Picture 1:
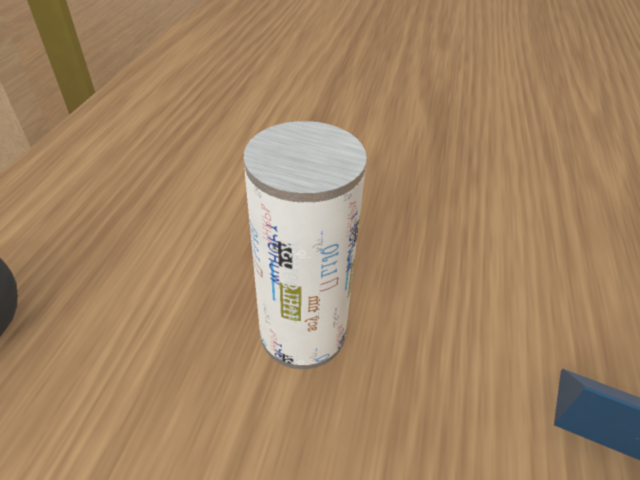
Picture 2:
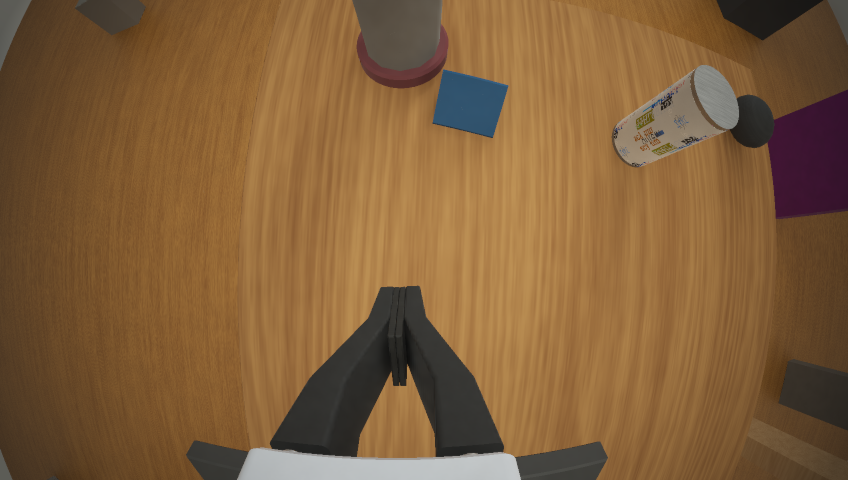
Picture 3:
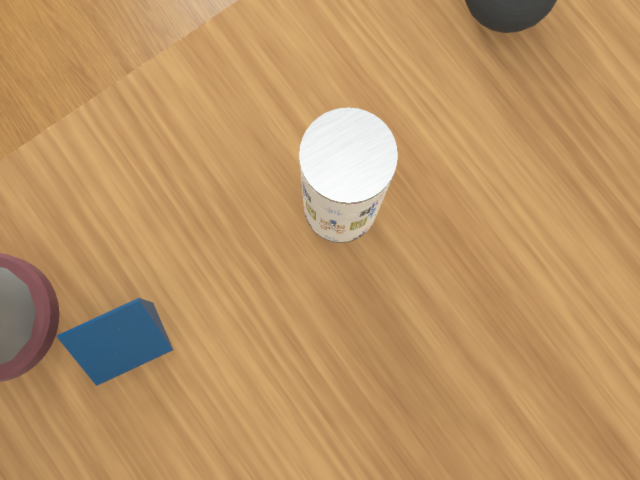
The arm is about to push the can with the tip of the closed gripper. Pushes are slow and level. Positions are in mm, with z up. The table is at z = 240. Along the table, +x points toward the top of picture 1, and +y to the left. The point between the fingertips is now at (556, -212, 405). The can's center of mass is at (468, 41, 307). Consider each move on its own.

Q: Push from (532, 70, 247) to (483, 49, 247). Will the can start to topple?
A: No

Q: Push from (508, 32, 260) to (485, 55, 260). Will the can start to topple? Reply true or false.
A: false
